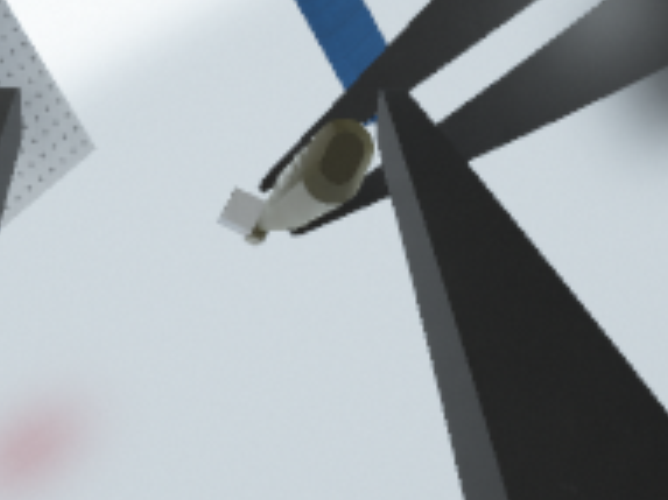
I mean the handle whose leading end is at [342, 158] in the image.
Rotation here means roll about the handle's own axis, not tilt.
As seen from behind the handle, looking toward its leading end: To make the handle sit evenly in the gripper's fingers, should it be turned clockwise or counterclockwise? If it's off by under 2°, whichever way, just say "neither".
counterclockwise
